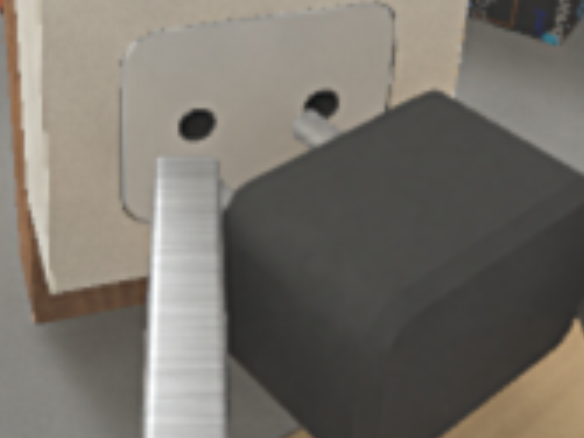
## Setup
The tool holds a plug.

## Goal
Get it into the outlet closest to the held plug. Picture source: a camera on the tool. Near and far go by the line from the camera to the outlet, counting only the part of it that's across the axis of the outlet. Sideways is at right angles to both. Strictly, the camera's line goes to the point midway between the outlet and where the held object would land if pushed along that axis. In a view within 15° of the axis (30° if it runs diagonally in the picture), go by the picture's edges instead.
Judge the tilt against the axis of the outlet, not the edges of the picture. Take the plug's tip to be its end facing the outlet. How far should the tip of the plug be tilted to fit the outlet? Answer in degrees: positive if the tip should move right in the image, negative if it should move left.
+19°
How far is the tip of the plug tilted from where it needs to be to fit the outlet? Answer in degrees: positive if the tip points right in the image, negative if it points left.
-19°
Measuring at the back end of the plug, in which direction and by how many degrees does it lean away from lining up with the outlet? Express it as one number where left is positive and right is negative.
-19°
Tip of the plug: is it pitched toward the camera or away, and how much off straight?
Toward, 10°
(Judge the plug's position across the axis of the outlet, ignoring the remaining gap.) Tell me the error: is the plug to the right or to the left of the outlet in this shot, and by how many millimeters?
To the left, 3.8 millimeters
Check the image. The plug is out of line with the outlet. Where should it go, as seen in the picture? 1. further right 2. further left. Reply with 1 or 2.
1
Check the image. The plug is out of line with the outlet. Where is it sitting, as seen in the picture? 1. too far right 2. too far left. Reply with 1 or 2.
2
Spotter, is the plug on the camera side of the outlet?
Yes
